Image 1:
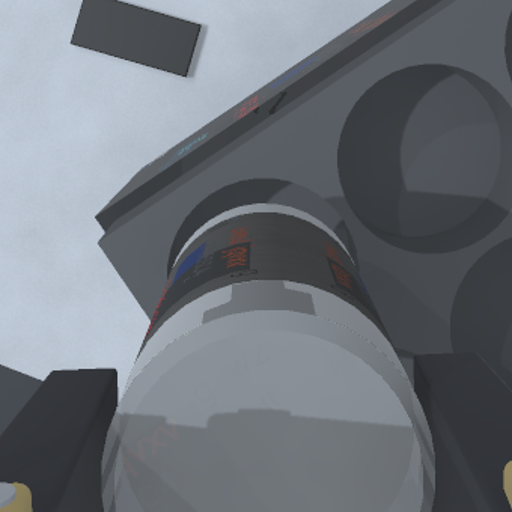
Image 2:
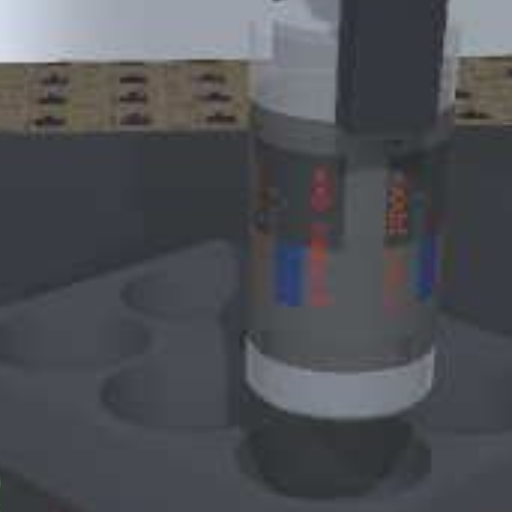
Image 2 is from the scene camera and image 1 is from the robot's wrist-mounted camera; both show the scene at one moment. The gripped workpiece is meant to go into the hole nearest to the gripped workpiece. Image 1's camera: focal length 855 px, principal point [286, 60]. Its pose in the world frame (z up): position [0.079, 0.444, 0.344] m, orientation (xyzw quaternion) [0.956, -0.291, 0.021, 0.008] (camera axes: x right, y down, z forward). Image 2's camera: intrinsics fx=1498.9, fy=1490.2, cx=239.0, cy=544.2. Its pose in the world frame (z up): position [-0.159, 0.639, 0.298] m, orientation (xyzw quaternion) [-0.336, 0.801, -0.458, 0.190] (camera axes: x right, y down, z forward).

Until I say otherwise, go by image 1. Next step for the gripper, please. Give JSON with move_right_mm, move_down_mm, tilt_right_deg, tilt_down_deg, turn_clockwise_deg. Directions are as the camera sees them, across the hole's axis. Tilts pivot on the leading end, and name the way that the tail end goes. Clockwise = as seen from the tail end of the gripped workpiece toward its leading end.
{"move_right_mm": 0.3, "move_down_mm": -0.5, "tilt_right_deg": 1, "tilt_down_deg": 0, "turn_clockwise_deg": 0}
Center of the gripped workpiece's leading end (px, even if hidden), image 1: [263, 297]
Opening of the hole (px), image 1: [263, 273]
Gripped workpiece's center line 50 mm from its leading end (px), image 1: [266, 382]
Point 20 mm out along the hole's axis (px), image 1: [265, 296]
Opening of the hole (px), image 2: [333, 455]
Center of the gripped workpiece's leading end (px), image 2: [338, 383]
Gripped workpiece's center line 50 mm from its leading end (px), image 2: [348, 173]
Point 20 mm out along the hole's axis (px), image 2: [336, 379]
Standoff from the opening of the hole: 19.0 mm
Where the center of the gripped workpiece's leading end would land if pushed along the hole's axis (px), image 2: [335, 456]
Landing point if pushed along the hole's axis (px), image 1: [262, 276]
